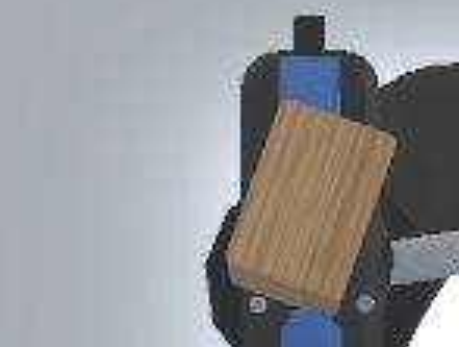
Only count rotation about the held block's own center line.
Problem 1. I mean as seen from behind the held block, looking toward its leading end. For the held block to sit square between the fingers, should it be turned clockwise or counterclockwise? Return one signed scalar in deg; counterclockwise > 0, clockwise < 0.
-20
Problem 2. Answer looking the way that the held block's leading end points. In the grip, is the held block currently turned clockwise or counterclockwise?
counterclockwise
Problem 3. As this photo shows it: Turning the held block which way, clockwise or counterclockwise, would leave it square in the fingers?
counterclockwise
